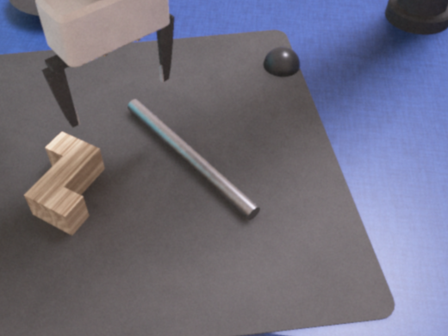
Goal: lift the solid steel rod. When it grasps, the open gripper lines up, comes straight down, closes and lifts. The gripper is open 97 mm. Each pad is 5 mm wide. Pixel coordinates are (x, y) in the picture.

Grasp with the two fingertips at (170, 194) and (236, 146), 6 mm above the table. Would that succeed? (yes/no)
yes
